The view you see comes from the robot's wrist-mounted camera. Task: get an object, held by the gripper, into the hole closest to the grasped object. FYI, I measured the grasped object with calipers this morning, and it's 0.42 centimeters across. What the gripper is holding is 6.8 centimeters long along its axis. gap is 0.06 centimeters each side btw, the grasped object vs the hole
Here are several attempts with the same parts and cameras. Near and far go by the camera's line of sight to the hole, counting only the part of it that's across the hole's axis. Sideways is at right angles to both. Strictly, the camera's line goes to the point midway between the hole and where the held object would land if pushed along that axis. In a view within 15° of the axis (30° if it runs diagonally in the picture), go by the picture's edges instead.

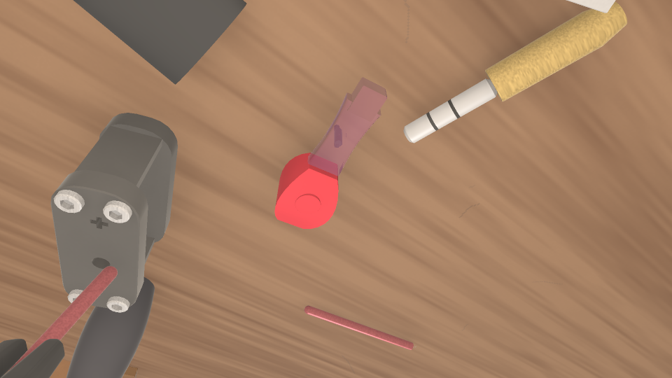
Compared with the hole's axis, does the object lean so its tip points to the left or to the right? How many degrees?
13° right
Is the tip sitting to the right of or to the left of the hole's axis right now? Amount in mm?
4 mm right
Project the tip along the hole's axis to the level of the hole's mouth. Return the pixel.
[117, 262]
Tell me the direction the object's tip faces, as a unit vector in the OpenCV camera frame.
[0.20, -0.55, 0.81]
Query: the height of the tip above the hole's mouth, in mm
2

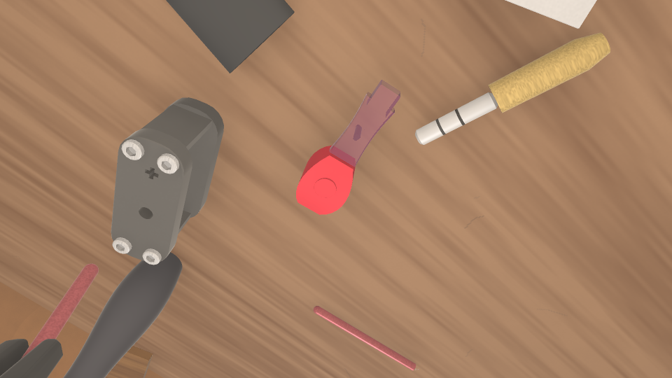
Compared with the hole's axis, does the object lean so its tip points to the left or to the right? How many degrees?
7° left
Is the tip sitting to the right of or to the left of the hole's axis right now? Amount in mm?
1 mm left
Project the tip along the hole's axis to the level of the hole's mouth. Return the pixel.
[144, 210]
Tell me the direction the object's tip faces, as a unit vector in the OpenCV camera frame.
[0.00, -0.57, 0.82]
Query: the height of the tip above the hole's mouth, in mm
30

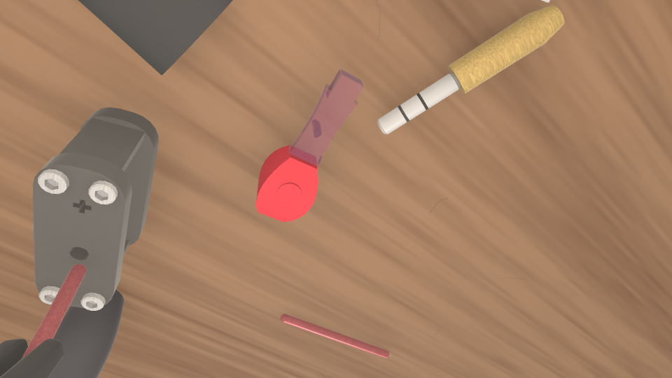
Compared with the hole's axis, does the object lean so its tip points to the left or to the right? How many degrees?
1° left
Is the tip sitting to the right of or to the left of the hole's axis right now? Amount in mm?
2 mm right
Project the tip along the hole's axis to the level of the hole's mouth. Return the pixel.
[83, 262]
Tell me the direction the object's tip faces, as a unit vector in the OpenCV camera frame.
[-0.12, -0.57, 0.81]
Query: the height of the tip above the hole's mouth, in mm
2

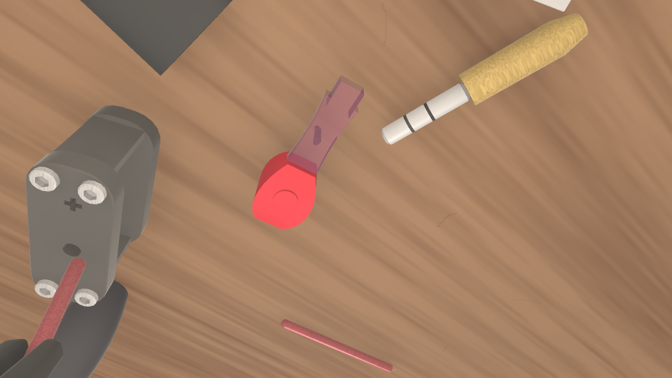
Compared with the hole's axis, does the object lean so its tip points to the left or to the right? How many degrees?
8° left
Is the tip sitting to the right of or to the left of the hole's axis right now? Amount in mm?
3 mm right
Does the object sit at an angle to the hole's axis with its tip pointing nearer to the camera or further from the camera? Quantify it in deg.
0°
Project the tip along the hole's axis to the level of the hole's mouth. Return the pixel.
[85, 252]
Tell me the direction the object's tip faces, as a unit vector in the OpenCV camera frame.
[-0.10, -0.65, 0.75]
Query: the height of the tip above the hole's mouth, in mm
3

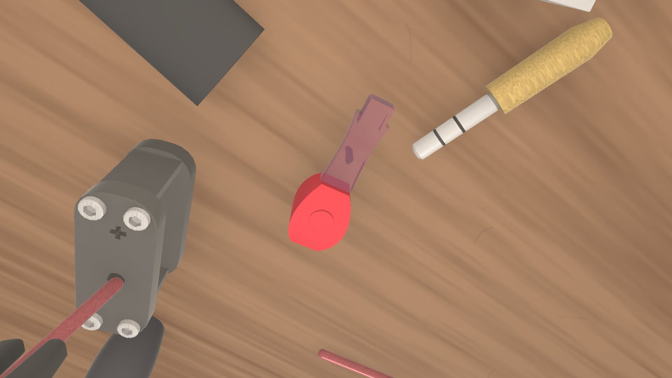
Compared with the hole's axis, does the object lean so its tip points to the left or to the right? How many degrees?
12° right
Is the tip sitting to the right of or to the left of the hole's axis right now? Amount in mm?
1 mm right
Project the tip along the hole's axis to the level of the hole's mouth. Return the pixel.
[120, 279]
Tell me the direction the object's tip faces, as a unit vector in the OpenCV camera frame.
[0.20, -0.40, 0.89]
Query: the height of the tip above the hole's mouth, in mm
0
